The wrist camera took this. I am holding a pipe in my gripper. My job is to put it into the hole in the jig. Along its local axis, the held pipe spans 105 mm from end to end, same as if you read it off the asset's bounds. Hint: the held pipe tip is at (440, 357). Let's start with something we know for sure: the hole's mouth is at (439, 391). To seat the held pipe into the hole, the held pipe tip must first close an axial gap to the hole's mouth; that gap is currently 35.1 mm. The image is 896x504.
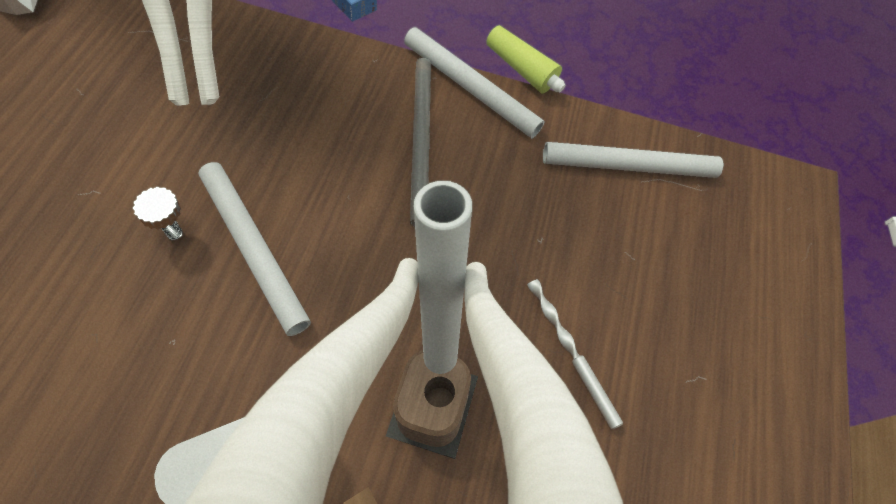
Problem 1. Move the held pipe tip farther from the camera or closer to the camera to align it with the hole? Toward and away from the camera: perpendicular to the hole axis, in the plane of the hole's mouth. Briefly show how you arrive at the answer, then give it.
Leading end at (440, 357), hole at (439, 391)
Gap along the axis ≈ 35.1 mm
Pushed straight in, it lands at (440, 383)
Its miss has a component of 8.7 px farther from the camera
Scale that way ≈ 2.31 px/mm
Offset = 8.7 / 2.31 = 3.8 mm
So: Closer
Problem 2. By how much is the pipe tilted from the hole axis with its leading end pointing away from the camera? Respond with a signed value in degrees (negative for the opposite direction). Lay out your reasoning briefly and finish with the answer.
Leading end at (440, 357)
50 mm back along its center line: (441, 304)
If it were straight, that would be at (441, 304)
The difference has a component of 0.0 px farther from the camera
At about 3.08 px/mm, that's 0.0 / 3.08 = 0.0 mm
Its back end leans asin(0.0 / 50) = 0° that way
So: 0
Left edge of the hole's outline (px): (424, 391)
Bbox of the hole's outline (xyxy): [424, 376, 455, 407]
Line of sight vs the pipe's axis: 18°
